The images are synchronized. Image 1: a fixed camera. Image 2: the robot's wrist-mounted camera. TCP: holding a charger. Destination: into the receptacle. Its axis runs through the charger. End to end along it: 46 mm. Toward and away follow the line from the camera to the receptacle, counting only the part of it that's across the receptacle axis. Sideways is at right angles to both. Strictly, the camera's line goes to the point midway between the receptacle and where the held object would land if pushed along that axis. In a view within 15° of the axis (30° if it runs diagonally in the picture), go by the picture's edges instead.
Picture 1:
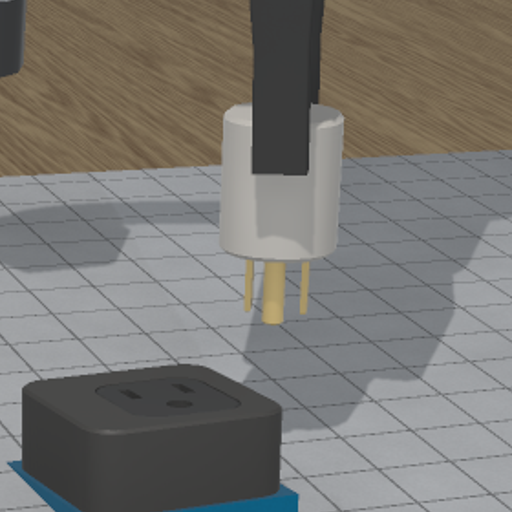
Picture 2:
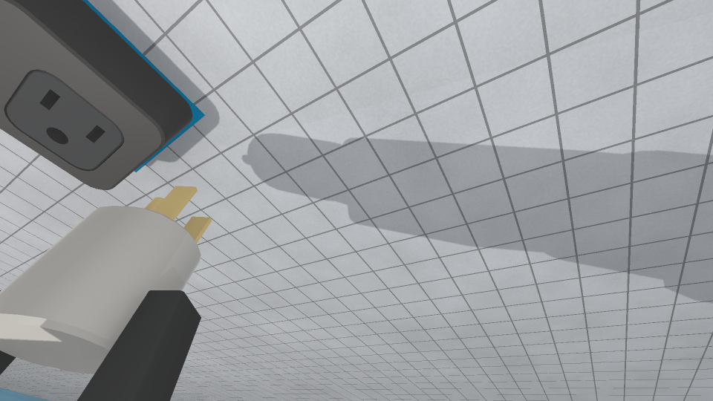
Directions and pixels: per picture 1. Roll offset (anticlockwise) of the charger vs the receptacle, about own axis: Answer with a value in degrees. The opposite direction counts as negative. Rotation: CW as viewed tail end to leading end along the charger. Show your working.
Across its leading end, its midline runs from [243, 314] to [305, 317]
Matched to the receptacle, that would run from [246, 319] to [301, 312]
So it's rolled about 33° clockwise
Answer: -33
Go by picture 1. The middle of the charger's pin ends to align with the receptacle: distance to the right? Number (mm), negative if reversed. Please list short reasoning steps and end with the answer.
Leading end at [274, 315], receptacle at [167, 397]
Gap along the axis ≈ 11.0 mm
Pushed straight in, it lands at [272, 363]
Its miss has a component of 104.1 px to the right
Scale that way ≈ 4.5 px/mm
Offset = 104.1 / 4.5 = 23.1 mm
Answer: -23.1
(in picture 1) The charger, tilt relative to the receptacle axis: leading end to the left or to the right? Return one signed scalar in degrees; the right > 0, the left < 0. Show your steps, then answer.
Leading end at [274, 315]
30 mm back along its center line: [280, 184]
If it were straight, that would be at [278, 183]
The difference has a component of 1.7 px to the right
At about 4.51 px/mm, that's 1.7 / 4.51 = 0.4 mm
Its tail end leans asin(0.4 / 30) = 1° that way, so its leading end points to the left
Answer: -1
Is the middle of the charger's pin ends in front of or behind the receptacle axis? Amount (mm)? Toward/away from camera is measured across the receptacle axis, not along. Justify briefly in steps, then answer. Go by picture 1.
Picture 1: leading end at [274, 315], receptacle at [167, 397]
Picture 2: leading end at [179, 202], receptacle at [65, 126]
Let g be the gap along the axis, d the offset away from picture 1's camera, and s the offset to the right in picture 1
s ≈ 23.1 mm
In picture 1 it looks 18.7 mm out along the axis: 0.96 g + 0.27 d - 0.01 s = 18.7
In picture 2 it looks -5.5 mm out along the axis: 0.78 g - 0.59 d + 0.19 s = -5.5
Solving: g = 10.9 mm, d = 31.2 mm
Answer: Behind, 31.2 mm
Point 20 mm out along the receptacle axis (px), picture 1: [169, 306]
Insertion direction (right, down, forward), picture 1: [-0.01, 0.94, 0.35]
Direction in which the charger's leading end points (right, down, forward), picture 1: [-0.02, 0.93, 0.38]
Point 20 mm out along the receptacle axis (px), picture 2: [1, 160]
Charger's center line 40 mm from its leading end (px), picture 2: [79, 322]
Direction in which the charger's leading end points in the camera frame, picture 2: [0.07, -0.66, 0.75]
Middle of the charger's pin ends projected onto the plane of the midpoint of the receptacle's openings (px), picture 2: [195, 182]
